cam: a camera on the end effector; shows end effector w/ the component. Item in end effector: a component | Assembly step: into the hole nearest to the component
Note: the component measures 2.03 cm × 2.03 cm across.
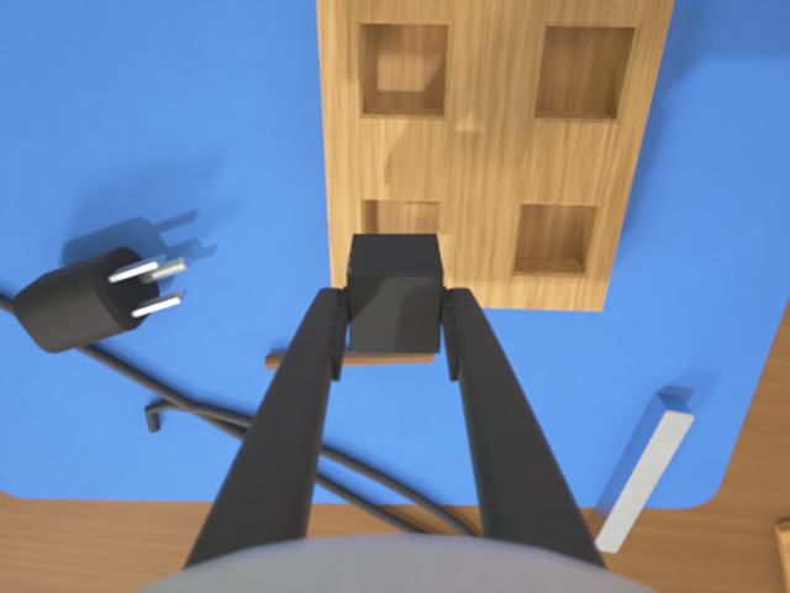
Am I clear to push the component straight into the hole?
No. Tilt the component's rear end 3 degrees left, pivoting on its leading end. Shift the component 0.7 mm right and 1.0 mm away from the camera. Then slide it straight in.
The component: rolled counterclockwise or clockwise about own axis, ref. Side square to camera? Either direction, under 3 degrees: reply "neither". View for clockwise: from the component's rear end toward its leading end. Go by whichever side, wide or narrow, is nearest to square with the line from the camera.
neither
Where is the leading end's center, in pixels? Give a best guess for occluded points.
(395, 270)
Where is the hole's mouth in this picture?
(401, 236)
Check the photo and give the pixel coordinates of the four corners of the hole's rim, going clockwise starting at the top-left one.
(364, 200), (439, 202), (435, 270), (365, 268)
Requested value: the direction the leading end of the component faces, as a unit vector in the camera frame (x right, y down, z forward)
[0.00, -0.49, 0.87]
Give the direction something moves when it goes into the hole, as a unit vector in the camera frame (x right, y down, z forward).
[0.05, -0.49, 0.87]
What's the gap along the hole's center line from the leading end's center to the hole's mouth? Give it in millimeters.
24.5 mm
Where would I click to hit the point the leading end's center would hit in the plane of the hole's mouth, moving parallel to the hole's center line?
(399, 233)
